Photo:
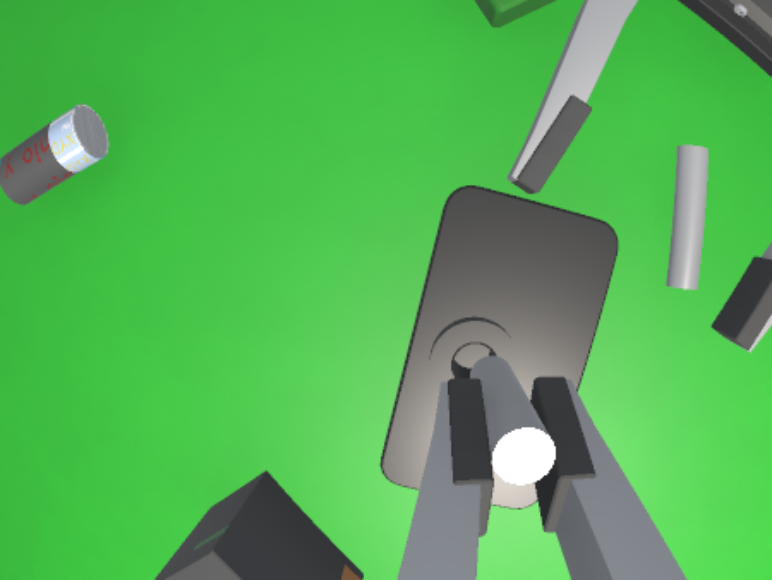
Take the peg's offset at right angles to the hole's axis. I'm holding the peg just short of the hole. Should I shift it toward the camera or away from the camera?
I should shift it toward the camera.

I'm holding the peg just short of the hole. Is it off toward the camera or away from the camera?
It's off away from the camera.

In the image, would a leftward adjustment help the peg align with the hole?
Yes

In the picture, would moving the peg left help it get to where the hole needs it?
Yes

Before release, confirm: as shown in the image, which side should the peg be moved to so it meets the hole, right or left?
Left
